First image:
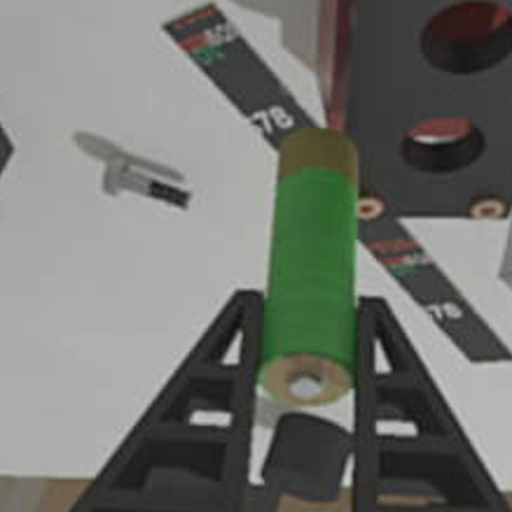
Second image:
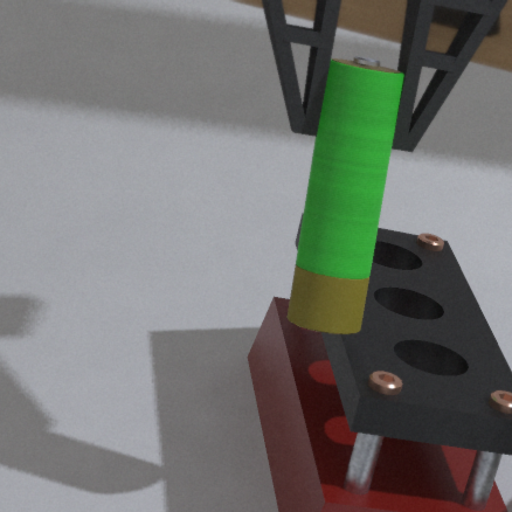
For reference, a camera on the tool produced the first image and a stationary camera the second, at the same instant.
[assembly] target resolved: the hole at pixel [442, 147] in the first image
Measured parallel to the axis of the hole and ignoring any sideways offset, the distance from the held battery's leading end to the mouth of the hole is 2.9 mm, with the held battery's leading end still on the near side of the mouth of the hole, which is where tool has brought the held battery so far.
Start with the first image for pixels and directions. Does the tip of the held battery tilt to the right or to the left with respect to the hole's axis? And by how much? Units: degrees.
1 deg right
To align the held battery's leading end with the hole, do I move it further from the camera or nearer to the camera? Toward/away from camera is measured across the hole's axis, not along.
Further
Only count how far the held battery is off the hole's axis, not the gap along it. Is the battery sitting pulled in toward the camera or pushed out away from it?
Pulled in toward the camera, 3 mm.
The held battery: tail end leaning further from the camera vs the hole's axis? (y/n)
No
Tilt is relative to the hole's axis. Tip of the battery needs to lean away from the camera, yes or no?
No
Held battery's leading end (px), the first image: (317, 157)
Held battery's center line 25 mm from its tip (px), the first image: (312, 258)
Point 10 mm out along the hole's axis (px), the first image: (446, 192)
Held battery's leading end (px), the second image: (323, 325)
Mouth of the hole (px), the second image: (431, 357)
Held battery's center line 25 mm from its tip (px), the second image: (344, 198)
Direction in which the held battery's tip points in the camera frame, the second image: [-0.19, 0.95, 0.26]
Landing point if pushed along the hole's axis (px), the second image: (320, 338)
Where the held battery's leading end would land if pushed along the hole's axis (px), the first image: (317, 144)
